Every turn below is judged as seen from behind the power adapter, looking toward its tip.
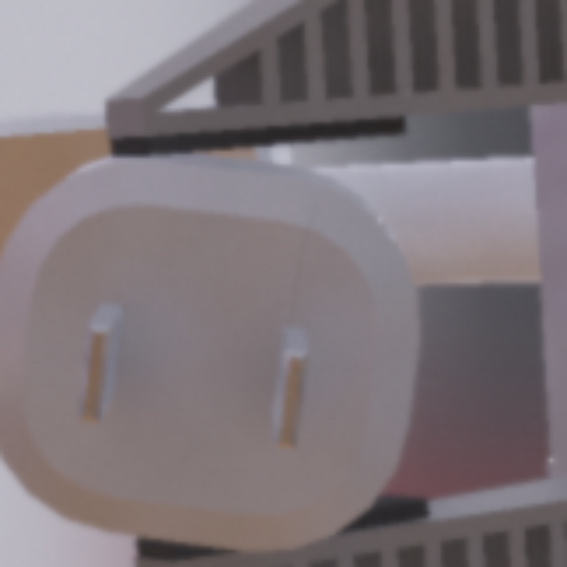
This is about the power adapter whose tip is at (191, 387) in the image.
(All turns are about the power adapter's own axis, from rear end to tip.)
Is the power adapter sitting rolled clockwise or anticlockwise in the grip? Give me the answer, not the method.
Anticlockwise
